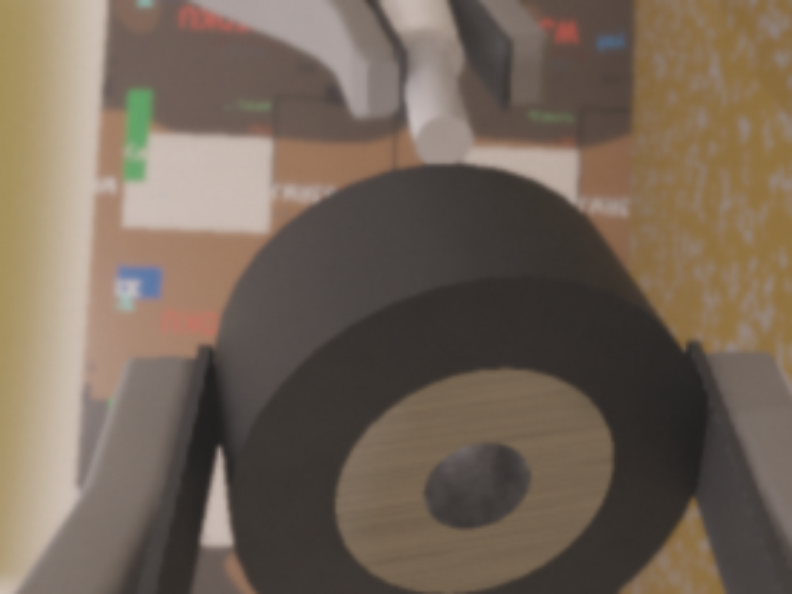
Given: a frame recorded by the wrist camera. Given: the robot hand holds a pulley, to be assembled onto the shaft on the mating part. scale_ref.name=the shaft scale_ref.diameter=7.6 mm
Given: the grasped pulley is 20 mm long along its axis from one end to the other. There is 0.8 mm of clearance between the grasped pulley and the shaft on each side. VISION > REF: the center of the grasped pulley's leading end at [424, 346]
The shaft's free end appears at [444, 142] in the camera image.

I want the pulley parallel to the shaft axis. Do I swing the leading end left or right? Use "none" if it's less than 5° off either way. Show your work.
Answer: Leading end at [424, 346]
10 mm back along its center line: [448, 411]
If it were straight, that would be at [434, 412]
The difference has a component of 14.3 px right
At about 11.22 px/mm, that's 14.3 / 11.22 = 1.3 mm
Its tail end leans asin(1.3 / 10) = 7° that way, so its leading end points left
So: Right

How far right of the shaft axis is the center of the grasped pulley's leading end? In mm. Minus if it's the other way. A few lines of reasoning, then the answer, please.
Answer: Leading end at [424, 346], shaft at [444, 142]
Gap along the axis ≈ 43.5 mm
Pushed straight on, it lands at [393, 146]
Its miss has a component of 50.8 px left
Scale that way ≈ 7.71 px/mm
Offset = 50.8 / 7.71 = 6.6 mm
So: -6.6
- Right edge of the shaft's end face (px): [472, 136]
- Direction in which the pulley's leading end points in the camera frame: [-0.21, -0.44, 0.87]
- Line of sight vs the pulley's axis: 38°
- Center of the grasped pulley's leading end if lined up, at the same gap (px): [492, 340]
